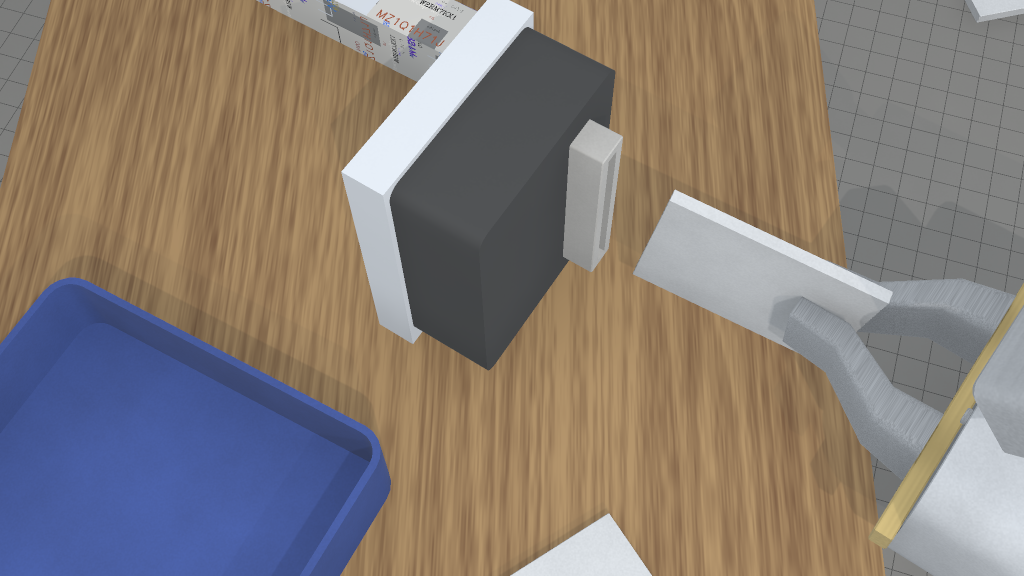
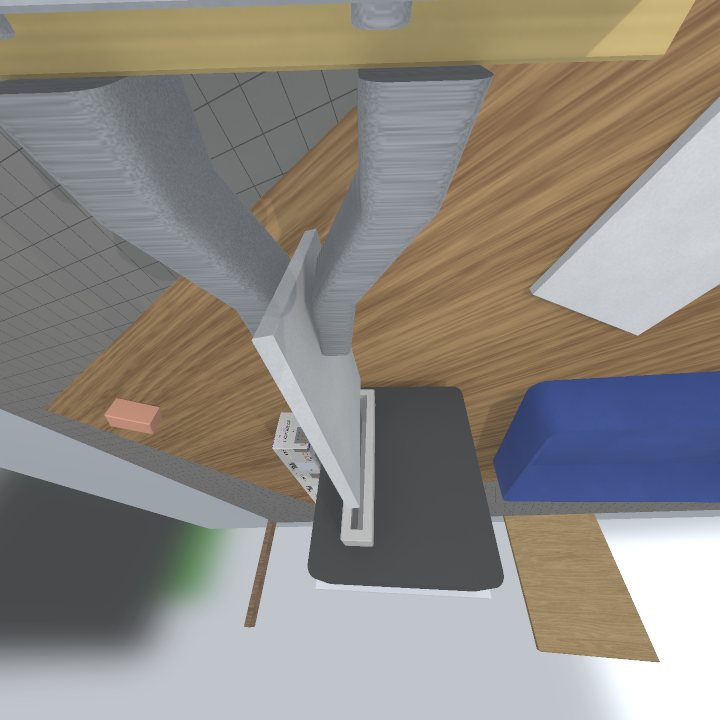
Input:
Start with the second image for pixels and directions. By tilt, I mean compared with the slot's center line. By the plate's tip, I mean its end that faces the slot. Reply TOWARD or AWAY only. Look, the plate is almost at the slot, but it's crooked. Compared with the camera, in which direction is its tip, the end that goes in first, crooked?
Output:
TOWARD
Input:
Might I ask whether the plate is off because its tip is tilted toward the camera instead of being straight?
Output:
Yes
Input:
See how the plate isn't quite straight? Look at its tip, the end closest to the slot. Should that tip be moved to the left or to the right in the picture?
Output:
Left
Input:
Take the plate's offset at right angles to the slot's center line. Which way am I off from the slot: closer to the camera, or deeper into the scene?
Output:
Deeper into the scene.
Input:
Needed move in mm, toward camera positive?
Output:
1.9 mm
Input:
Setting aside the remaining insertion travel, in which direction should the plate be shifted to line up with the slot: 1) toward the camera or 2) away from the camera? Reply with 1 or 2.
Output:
1
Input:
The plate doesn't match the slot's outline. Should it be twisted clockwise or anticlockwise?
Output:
clockwise
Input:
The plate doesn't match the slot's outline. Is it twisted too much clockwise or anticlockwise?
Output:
anticlockwise
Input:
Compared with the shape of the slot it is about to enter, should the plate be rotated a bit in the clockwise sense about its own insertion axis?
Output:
Yes
